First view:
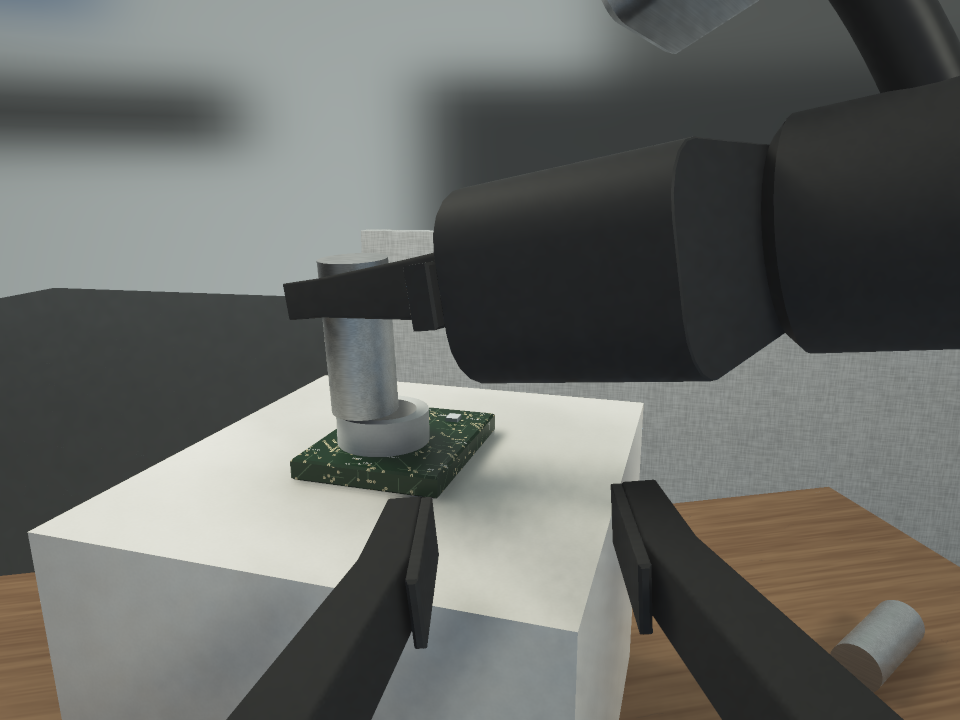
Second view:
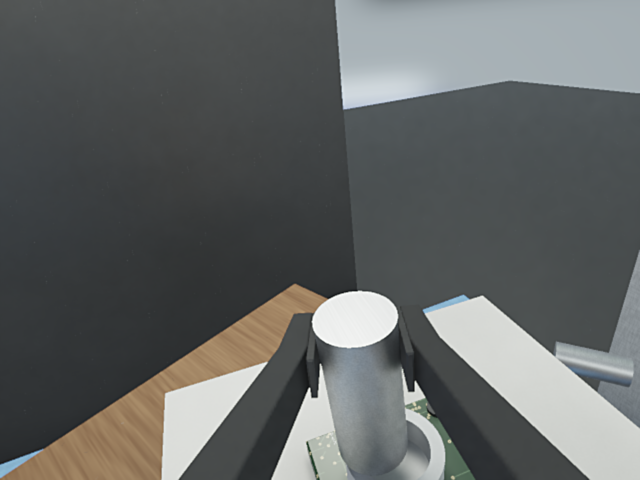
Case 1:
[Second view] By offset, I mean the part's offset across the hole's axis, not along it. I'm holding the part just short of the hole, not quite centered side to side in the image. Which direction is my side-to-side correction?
Rightward.
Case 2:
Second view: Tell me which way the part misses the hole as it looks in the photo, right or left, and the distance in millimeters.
Left, 6.4 millimeters
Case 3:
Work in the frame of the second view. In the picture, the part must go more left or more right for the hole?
More right
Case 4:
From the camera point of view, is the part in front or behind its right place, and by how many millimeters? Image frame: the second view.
Behind, 1.3 mm
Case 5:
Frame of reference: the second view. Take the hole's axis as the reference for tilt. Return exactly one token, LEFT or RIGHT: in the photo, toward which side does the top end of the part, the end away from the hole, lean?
LEFT
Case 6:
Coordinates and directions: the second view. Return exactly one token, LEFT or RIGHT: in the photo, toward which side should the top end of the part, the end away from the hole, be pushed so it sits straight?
RIGHT
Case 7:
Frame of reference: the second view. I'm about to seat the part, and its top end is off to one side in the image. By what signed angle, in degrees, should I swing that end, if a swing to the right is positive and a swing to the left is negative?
3°
